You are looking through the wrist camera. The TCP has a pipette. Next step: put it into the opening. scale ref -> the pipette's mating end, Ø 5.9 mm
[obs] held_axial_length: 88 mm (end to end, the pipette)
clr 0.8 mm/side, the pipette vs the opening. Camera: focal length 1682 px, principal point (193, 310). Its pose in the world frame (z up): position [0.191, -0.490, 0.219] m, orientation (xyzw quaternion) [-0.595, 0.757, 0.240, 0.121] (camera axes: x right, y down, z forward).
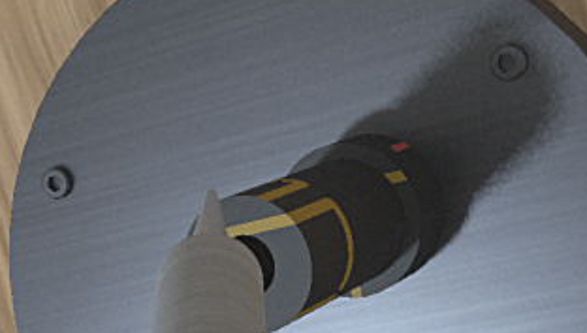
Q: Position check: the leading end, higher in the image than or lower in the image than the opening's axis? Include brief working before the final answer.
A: Leading end at (211, 193), opening at (246, 266)
Gap along the axis ≈ 0.4 mm
Pushed straight in, it lands at (213, 192)
Its miss has a component of 80.3 px up in the image
Scale that way ≈ 8.56 px/mm
Offset = 80.3 / 8.56 = 9.4 mm
Answer: Higher
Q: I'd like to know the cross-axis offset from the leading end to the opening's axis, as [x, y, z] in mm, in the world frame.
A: [-9.2, -1.7, 0.0]
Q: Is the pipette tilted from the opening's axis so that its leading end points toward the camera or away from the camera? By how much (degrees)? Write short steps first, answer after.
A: Leading end at (211, 193)
30 mm back along its center line: (209, 283)
If it were straight, that would be at (75, 240)
The difference has a component of 91.0 px toward the camera
At about 8.4 px/mm, that's 91.0 / 8.4 = 10.8 mm
Its tail end leans asin(10.8 / 30) = 21° that way, so its leading end points away from the camera
Answer: Away, 21 degrees
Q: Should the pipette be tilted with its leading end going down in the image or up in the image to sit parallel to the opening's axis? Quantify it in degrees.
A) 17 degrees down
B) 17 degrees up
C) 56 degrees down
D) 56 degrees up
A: A
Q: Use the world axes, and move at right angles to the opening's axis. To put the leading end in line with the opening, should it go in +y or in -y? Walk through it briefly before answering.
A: Move down in the image ≈ 9.4 mm, along [-0.99, -0.13, 0.00]
Move away from the camera ≈ -0.5 mm, along [-0.13, 0.99, 0.00]
y: 9.4 × -0.13 + -0.5 × 0.99 = -1.7 mm
Answer: -y
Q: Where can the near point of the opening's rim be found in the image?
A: (272, 256)
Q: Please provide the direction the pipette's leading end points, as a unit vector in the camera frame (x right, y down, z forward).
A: [0.01, -0.36, 0.93]
